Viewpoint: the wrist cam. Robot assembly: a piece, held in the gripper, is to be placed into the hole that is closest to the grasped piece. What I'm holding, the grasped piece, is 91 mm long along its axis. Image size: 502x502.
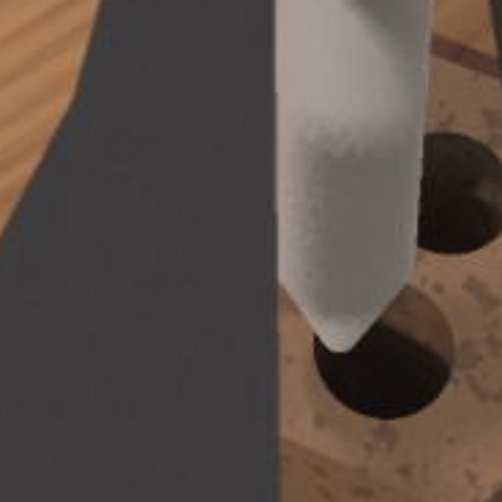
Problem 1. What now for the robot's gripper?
Swing the piece's rear end 17° to the near side, pivoting on its tip. Move the piece 4.8 mm right and 2.3 mm to the far side. Then slide it straight in.
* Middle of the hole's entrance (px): [383, 347]
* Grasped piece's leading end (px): [339, 337]
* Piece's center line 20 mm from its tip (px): [344, 202]
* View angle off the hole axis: 21°
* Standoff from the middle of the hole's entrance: 7.3 mm
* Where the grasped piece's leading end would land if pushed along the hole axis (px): [337, 363]
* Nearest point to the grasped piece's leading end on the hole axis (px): [386, 320]
